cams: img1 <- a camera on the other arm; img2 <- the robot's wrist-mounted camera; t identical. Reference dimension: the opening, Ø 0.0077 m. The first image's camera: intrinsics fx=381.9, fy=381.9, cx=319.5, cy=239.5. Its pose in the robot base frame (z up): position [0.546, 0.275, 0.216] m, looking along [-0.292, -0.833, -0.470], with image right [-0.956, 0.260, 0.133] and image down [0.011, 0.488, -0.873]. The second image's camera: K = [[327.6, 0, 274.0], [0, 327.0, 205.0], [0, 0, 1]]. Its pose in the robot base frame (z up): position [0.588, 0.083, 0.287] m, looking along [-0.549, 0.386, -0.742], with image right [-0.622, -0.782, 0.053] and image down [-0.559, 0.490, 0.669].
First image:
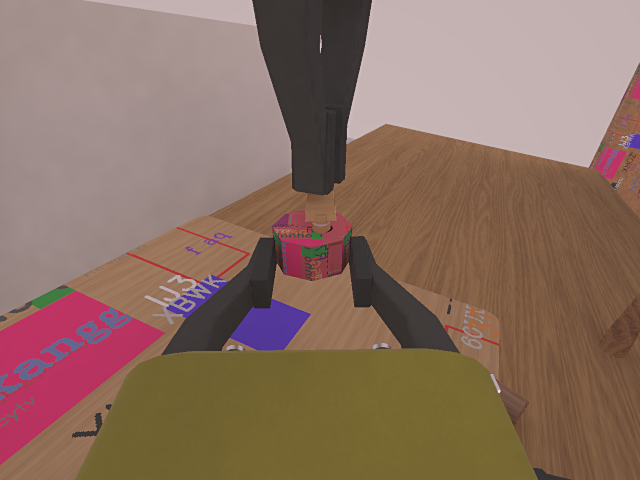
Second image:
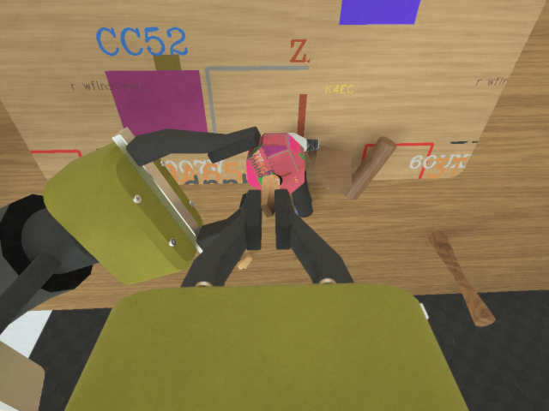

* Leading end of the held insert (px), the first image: x=321, y=228
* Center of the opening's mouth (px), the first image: x=323, y=228
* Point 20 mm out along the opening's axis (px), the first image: x=323, y=181
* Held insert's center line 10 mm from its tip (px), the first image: x=320, y=206
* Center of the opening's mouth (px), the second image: x=275, y=180
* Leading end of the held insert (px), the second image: x=273, y=180
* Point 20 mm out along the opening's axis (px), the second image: x=274, y=201
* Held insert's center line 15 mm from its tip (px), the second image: x=270, y=195
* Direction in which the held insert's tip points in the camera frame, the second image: [0.11, -0.58, 0.81]
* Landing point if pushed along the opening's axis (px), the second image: x=273, y=179
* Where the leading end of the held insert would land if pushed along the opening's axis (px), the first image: x=321, y=229

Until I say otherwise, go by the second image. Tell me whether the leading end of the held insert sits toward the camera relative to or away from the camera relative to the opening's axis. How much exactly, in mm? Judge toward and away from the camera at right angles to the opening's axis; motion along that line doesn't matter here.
0 mm

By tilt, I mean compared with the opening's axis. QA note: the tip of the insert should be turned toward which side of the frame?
Left

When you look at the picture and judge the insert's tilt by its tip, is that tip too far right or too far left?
The tip is too far right.

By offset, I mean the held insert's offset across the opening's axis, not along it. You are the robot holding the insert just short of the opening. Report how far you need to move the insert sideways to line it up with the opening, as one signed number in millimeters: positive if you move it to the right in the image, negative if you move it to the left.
+1 mm

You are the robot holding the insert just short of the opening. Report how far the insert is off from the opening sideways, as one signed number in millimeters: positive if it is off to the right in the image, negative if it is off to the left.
-1 mm

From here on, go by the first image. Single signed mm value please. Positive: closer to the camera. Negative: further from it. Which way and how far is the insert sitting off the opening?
1

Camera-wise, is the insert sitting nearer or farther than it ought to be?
nearer
